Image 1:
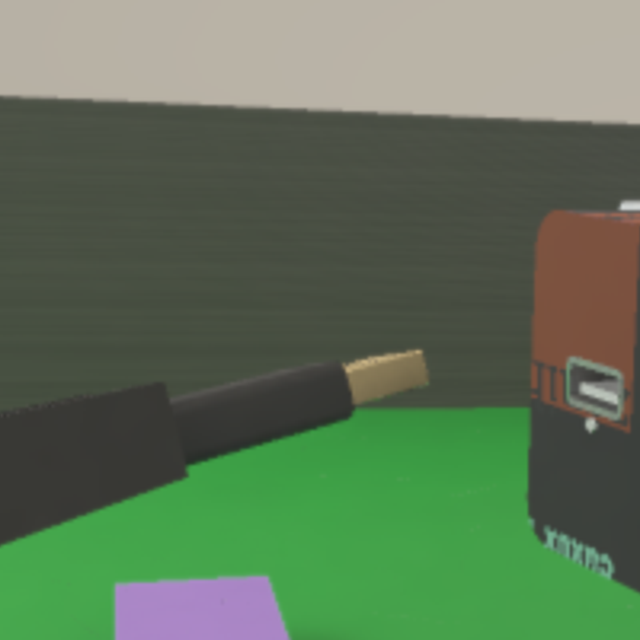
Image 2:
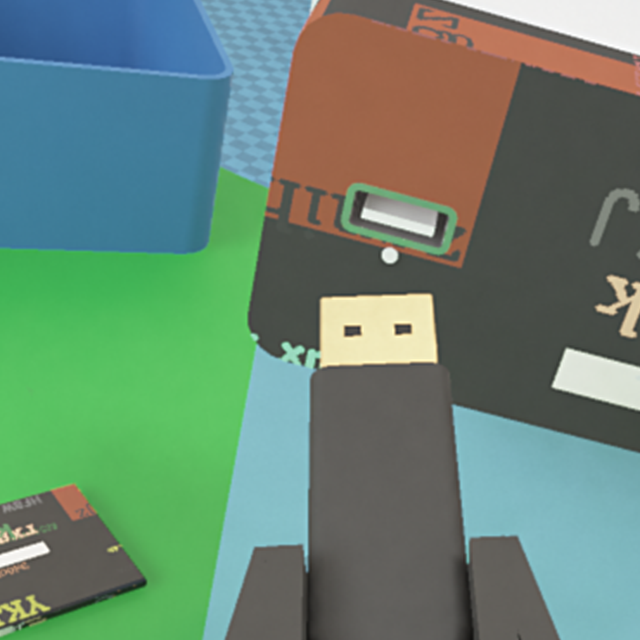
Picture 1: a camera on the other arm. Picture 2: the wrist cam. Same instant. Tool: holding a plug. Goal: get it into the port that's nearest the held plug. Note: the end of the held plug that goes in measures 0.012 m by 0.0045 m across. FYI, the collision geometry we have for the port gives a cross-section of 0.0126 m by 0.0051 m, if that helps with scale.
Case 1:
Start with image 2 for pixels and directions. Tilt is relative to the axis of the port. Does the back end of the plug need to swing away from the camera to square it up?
No

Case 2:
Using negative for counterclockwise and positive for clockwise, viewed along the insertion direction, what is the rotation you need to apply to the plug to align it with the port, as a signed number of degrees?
+13°

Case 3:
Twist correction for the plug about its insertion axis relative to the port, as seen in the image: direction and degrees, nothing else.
clockwise 13°

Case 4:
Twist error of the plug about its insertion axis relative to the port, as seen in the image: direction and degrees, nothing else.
counterclockwise 13°

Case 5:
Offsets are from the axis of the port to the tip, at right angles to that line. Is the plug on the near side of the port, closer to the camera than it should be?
Yes

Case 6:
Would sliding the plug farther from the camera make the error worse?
No

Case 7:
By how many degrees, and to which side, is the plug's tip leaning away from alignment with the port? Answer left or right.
11 degrees, left

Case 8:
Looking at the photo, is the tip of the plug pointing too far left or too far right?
It's pointing too far left.

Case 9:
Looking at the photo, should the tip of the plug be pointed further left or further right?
It should be pointed further right.
